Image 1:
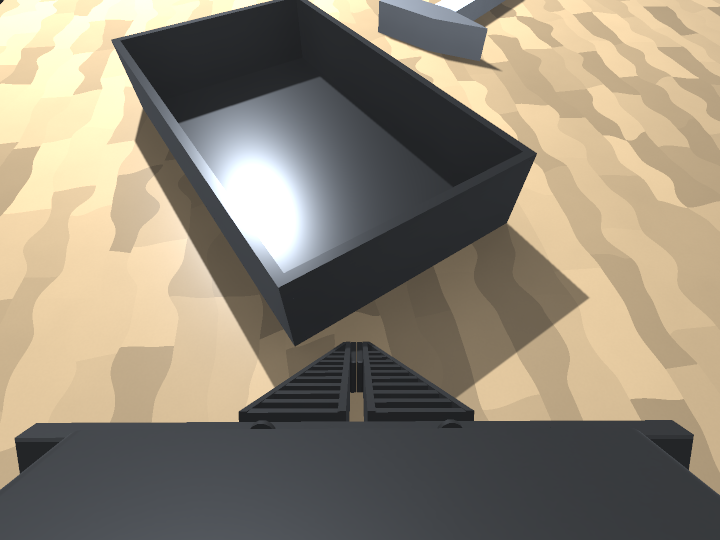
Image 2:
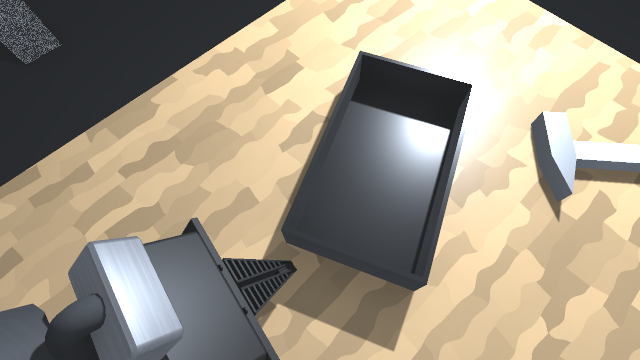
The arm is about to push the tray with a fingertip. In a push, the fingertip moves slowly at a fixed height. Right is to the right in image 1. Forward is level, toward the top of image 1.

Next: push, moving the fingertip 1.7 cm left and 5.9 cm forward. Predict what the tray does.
It slides along with almost no turn.

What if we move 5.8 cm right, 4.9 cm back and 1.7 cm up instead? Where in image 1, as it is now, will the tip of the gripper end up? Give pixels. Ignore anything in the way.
[585, 511]
